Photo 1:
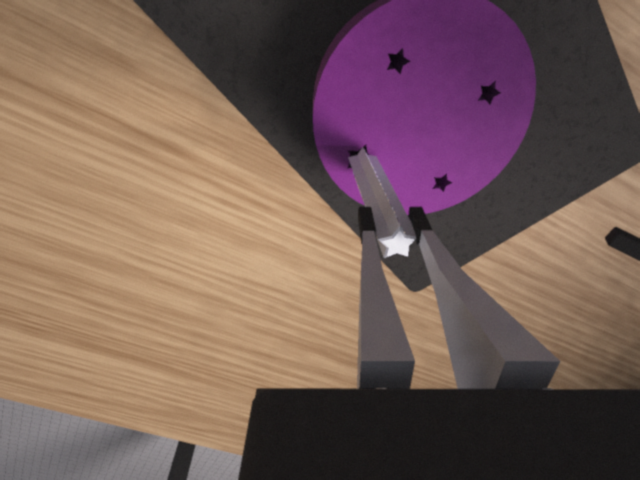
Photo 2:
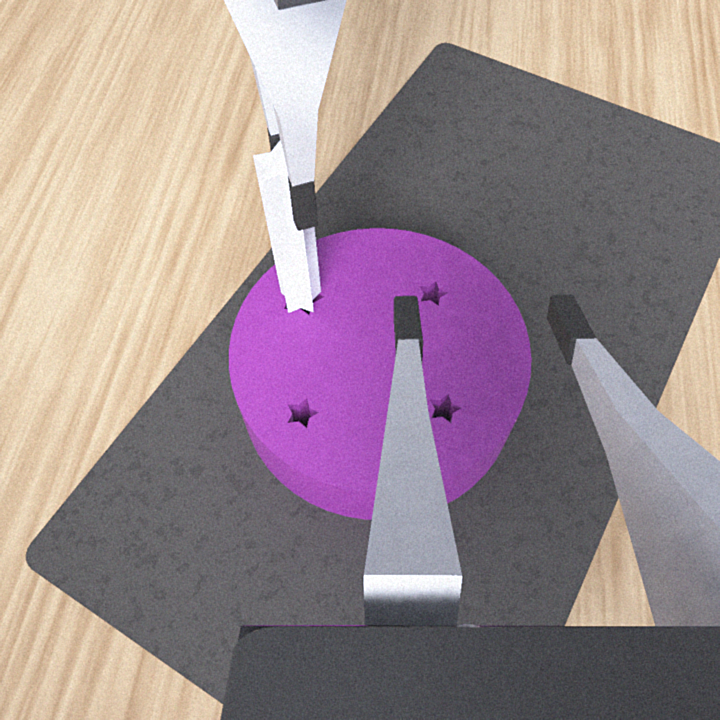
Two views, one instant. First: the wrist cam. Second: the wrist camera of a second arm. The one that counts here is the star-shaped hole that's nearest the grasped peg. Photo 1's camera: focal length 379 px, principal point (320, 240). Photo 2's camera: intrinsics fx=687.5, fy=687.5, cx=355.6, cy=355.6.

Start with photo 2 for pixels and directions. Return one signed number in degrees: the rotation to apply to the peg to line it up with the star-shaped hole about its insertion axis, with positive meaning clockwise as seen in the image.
18
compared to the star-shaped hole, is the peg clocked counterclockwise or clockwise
counterclockwise
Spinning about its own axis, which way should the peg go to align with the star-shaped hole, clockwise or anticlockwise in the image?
It should go clockwise.
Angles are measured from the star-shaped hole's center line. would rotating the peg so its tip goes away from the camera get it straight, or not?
no
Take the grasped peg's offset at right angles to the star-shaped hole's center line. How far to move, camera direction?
1 mm away from the camera.
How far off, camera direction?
1 mm too close to the camera.
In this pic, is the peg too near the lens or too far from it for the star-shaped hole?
Too near
